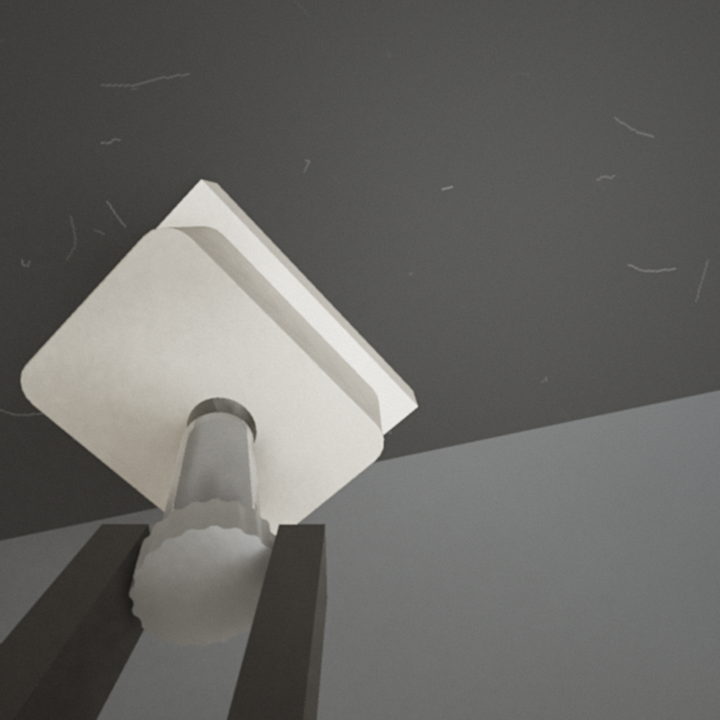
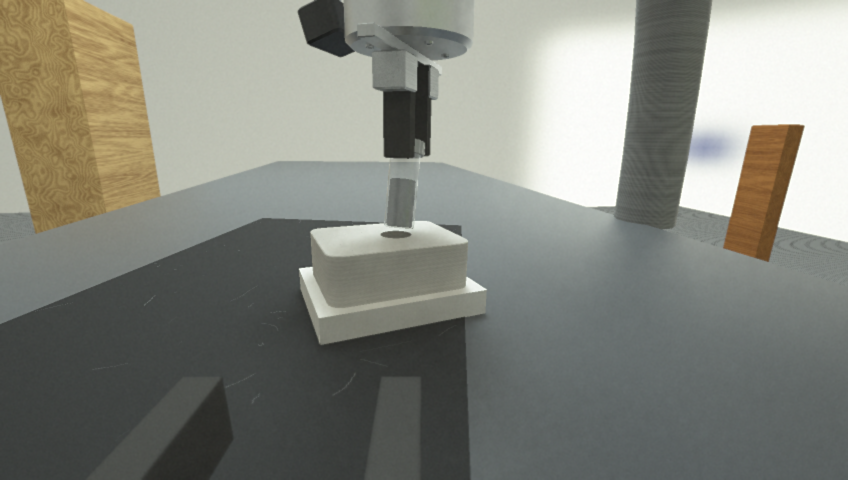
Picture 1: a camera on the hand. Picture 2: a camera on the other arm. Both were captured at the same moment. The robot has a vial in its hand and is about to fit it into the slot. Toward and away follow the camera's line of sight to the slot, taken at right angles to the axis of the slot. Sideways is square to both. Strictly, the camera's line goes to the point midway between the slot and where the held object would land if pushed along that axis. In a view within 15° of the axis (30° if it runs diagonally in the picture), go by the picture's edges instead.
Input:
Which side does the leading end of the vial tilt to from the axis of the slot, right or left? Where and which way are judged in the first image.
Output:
left
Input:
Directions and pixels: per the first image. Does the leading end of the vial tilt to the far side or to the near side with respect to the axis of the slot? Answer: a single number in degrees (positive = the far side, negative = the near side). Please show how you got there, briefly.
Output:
Leading end at (218, 443)
50 mm back along its center line: (210, 565)
If it were straight, that would be at (134, 575)
The difference has a component of 35.4 px to the near side
At about 4.55 px/mm, that's 35.4 / 4.55 = 7.8 mm
Its tail end leans asin(7.8 / 50) = 9° that way, so its leading end points to the far side
Answer: 9
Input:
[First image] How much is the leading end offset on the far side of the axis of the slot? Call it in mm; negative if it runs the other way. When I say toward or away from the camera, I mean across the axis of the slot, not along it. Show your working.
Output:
The first image: leading end at (218, 443), slot at (221, 429)
The second image: leading end at (398, 227), slot at (395, 234)
Let g be the gap along the axis, d the offset away from the first image's camera, and s the offset to the right in the first image
s ≈ 1.2 mm
In the first image it looks 3.7 mm out along the axis: 0.51 g + 0.86 d - 0.01 s = 3.7
In the second image it looks 4.1 mm out along the axis: 0.97 g - 0.2 d + 0.14 s = 4.1
Solving: g = 4.4 mm, d = 1.7 mm
Answer: 1.7
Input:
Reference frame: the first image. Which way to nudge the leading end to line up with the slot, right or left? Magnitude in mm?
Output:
left, 1.2 mm
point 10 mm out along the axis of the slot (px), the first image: (211, 446)
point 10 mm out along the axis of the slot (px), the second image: (395, 219)
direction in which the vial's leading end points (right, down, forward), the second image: [-0.09, 1.00, 0.01]
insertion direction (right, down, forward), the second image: [-0.02, 0.97, 0.26]
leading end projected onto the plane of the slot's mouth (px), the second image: (398, 234)
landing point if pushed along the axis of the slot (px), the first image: (222, 436)
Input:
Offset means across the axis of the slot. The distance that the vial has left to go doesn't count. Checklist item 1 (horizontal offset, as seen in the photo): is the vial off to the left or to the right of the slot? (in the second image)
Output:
Right
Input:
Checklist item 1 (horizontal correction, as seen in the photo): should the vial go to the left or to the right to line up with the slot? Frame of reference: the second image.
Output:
Left
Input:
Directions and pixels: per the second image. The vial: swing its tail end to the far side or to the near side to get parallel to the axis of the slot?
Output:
near side
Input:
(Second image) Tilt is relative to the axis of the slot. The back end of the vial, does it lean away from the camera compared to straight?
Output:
Yes
